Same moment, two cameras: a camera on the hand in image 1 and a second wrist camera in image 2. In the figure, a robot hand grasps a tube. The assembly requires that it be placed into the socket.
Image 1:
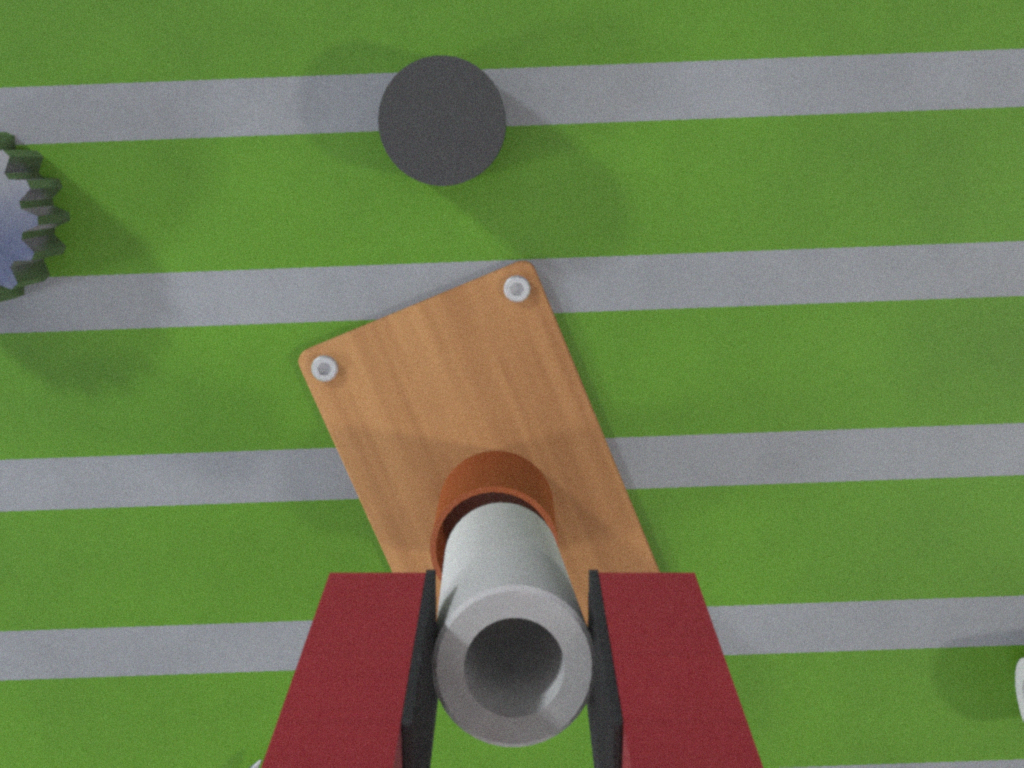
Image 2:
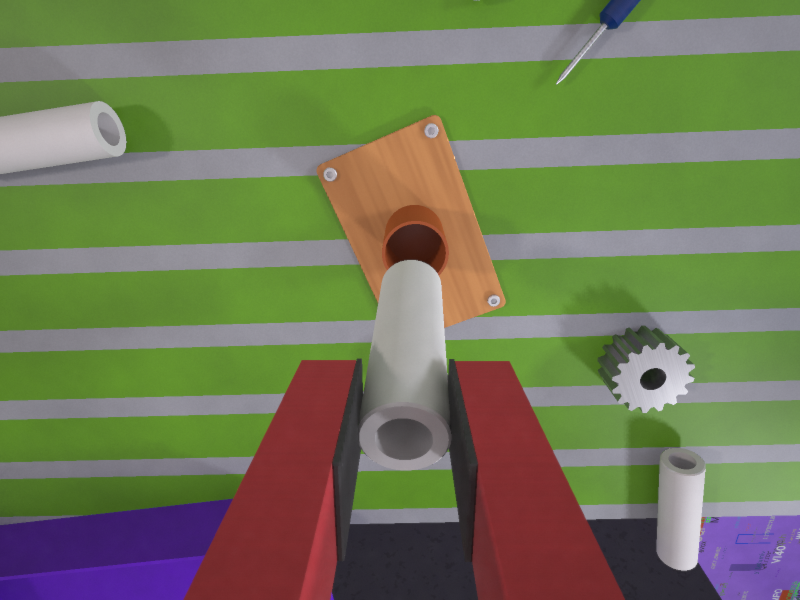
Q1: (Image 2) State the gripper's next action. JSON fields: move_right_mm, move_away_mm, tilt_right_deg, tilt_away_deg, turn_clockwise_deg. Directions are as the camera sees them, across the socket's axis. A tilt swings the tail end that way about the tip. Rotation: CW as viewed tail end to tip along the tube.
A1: {"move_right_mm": 2.0, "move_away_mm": -5.3, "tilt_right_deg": 2, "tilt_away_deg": -7, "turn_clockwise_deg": 0}
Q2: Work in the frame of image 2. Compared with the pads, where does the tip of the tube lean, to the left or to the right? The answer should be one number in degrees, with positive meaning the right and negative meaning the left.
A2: 1.8
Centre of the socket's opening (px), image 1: (494, 548)
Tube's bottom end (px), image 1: (501, 559)
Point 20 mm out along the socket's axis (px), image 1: (492, 580)
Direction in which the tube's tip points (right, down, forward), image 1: [-0.03, -0.05, 1.00]
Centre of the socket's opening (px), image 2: (415, 253)
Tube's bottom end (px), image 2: (411, 287)
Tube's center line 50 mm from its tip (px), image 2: (407, 375)
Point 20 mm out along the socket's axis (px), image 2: (416, 270)
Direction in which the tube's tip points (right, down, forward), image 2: [0.04, -0.50, 0.87]
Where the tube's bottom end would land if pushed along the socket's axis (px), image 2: (410, 266)
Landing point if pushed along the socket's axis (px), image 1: (502, 523)
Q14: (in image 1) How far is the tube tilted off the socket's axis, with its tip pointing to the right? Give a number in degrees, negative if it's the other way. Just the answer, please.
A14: -1.5
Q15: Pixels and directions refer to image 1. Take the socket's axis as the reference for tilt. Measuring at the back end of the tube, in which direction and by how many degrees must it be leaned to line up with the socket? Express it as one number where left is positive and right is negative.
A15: +1.5°
